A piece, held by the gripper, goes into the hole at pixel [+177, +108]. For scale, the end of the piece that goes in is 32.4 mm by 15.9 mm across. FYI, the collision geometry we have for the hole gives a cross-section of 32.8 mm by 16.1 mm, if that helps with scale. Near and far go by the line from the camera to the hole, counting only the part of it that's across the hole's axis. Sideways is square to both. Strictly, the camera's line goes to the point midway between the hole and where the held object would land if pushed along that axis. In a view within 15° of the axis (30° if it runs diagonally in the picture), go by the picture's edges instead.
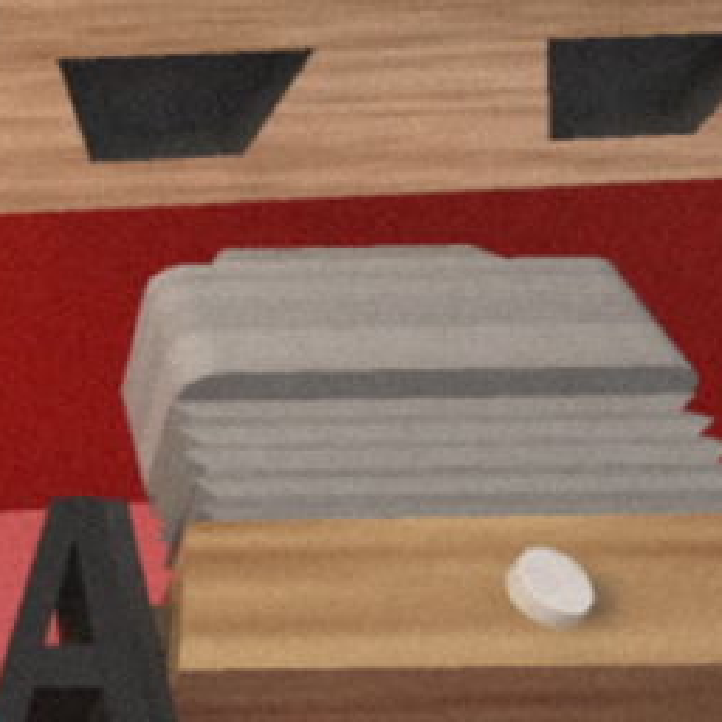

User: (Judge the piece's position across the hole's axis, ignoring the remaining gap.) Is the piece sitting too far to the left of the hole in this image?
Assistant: No
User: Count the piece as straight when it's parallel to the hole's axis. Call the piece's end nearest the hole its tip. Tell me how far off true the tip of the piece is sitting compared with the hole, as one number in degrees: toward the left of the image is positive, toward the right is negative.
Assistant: -8°
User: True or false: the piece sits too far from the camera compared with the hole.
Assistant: True
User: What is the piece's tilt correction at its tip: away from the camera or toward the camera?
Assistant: The tip needs 4° away from the camera.
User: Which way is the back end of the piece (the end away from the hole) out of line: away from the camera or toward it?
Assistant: Away from the camera
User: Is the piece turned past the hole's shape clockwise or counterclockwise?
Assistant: counterclockwise
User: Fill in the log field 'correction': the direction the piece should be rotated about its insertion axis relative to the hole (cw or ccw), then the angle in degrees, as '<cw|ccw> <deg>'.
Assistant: cw 2
